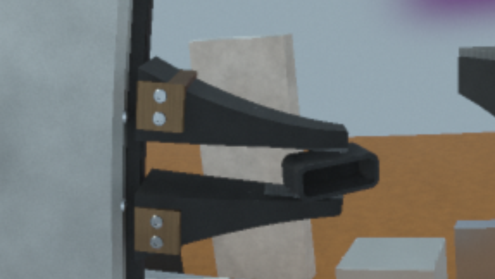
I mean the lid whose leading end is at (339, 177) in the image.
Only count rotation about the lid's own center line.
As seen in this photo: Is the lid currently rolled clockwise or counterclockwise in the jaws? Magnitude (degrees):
Counterclockwise, 9°
